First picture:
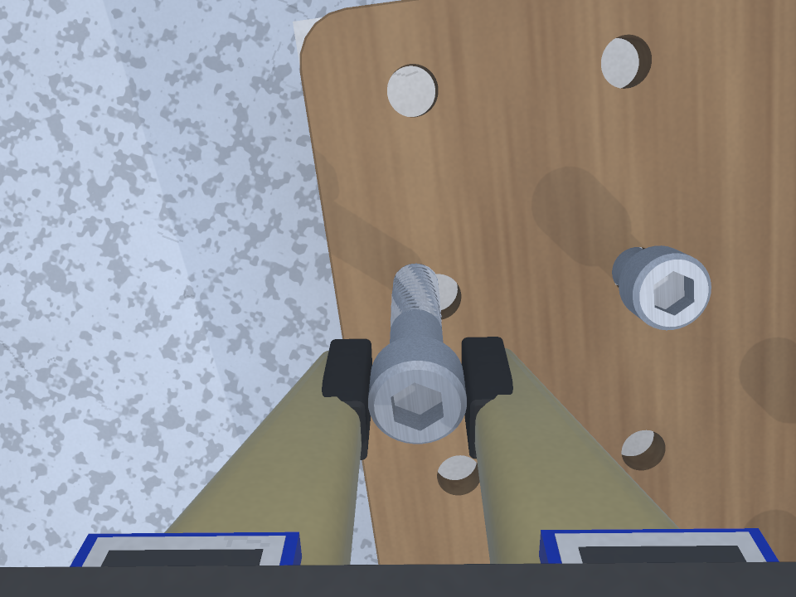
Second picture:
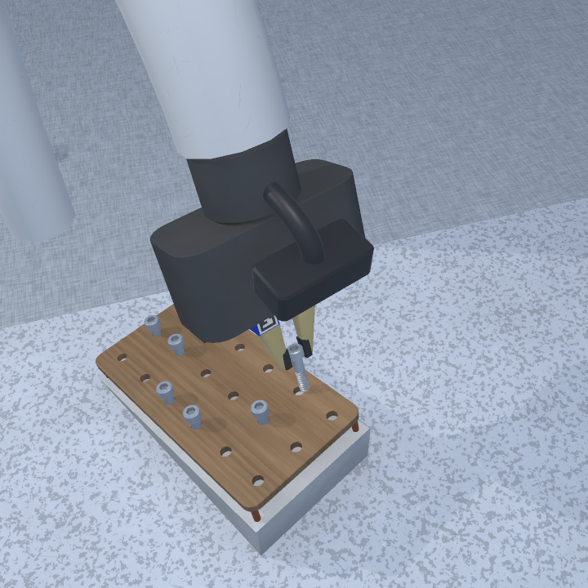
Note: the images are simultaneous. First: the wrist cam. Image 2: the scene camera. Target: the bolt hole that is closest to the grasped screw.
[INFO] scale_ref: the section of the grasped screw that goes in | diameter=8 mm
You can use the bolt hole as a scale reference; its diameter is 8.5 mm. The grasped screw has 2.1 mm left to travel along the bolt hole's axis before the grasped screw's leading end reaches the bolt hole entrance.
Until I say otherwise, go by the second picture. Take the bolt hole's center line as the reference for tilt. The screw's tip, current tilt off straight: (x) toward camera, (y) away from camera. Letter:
x
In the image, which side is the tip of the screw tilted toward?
Right
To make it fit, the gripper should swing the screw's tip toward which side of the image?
Left
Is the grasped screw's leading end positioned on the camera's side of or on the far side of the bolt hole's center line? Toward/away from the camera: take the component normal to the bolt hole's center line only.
Camera's side
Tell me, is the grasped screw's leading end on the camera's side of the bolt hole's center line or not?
Yes
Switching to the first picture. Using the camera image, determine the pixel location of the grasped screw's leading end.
(415, 283)
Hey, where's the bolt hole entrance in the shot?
(437, 297)
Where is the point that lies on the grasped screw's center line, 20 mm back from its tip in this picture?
(416, 338)
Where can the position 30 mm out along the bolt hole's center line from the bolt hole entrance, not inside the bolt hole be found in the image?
(457, 353)
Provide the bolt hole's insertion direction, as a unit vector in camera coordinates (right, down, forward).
[-0.04, -0.26, 0.97]
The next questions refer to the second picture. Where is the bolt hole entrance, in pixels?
(298, 390)
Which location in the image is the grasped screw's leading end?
(305, 388)
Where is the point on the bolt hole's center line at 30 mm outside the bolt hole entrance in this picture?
(292, 364)
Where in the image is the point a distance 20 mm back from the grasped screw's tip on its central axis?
(299, 367)
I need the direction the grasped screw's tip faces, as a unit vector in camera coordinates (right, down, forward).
[0.22, 0.83, 0.51]
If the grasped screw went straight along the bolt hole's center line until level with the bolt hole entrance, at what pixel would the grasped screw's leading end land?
(305, 390)
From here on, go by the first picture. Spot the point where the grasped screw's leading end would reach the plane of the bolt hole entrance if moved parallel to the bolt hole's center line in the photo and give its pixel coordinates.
(414, 280)
